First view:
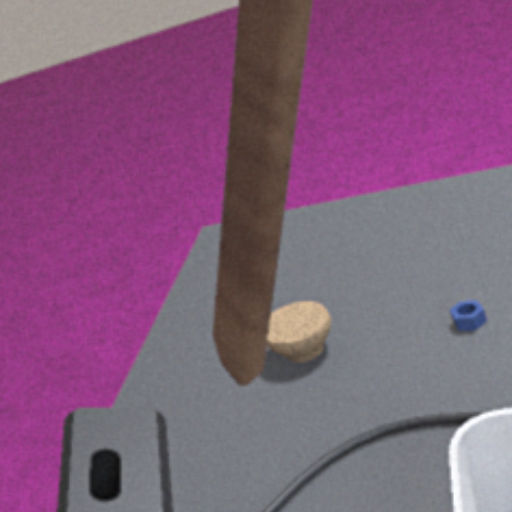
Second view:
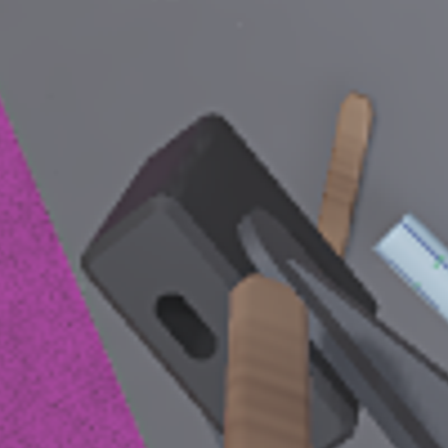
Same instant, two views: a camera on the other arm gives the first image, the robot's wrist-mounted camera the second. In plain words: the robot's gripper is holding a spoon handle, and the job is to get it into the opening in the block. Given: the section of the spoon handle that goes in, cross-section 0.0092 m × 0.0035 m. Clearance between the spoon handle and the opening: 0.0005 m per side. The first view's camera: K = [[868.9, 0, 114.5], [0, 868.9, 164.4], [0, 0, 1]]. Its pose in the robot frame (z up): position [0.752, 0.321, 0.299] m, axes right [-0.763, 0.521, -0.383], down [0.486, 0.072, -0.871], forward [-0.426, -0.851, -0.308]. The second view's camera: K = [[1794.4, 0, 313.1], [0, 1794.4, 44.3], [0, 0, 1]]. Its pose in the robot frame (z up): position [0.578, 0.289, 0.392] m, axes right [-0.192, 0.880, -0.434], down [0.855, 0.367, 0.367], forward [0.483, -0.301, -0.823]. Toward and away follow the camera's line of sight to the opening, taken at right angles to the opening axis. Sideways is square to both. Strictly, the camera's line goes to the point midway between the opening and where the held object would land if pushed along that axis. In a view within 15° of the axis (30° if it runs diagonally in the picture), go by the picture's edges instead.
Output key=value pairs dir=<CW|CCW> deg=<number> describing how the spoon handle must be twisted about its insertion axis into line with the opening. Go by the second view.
dir=CW deg=28
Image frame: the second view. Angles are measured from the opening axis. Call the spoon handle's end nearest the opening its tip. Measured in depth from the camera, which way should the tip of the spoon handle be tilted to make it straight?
Away from the camera
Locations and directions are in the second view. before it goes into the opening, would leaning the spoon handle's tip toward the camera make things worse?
yes
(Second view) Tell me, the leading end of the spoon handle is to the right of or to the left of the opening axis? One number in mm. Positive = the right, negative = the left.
8
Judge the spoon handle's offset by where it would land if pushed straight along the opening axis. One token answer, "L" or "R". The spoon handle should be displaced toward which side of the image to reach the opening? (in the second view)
L
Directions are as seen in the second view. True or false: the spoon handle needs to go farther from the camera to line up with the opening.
True
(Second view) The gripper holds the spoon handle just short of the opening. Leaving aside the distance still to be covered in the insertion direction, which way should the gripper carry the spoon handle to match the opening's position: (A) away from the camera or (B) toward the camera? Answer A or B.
A
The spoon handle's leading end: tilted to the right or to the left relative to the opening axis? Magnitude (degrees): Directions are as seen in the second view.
9° left
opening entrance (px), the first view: (105,474)
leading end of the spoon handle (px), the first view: (235,371)
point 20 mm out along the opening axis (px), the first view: (104,357)
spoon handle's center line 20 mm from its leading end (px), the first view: (247,258)
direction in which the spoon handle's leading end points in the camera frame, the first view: [0.01, 0.82, 0.58]
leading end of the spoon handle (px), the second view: (269,287)
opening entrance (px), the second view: (186,326)
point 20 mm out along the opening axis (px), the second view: (157,389)
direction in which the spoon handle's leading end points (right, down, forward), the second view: [-0.02, -0.36, 0.93]
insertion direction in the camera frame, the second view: [0.10, -0.21, 0.97]
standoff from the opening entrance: 17 mm
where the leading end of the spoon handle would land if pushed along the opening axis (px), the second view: (286,240)
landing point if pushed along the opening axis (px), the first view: (228,468)
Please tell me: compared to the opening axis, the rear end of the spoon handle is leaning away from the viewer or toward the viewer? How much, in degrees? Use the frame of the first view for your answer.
11° toward
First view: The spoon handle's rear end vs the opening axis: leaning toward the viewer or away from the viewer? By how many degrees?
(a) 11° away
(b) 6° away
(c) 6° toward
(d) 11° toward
d
